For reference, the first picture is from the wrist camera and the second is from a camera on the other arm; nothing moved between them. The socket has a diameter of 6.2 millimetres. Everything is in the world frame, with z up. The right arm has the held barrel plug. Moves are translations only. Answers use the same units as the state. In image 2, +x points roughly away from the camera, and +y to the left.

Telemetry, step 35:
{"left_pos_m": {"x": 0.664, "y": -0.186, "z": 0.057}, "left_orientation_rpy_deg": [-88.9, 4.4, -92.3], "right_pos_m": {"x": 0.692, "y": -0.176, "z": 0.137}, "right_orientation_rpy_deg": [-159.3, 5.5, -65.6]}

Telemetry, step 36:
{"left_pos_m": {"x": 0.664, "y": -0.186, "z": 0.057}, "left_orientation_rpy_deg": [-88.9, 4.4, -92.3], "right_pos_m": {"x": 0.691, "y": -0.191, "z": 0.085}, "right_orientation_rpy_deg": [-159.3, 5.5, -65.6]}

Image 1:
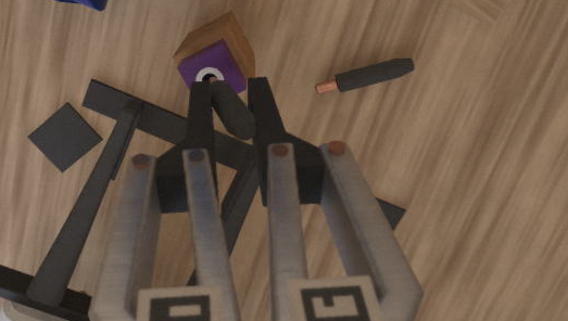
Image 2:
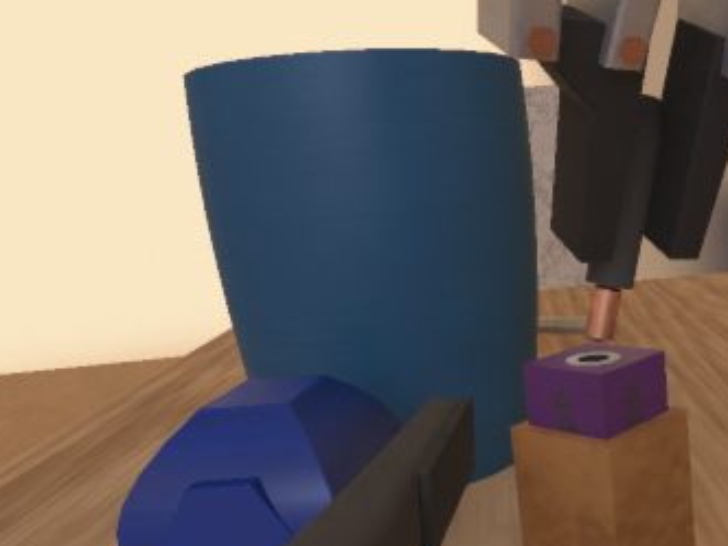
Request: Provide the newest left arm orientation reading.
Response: [-88.9, 4.4, -92.3]

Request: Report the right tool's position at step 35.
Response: {"x": 0.692, "y": -0.176, "z": 0.137}
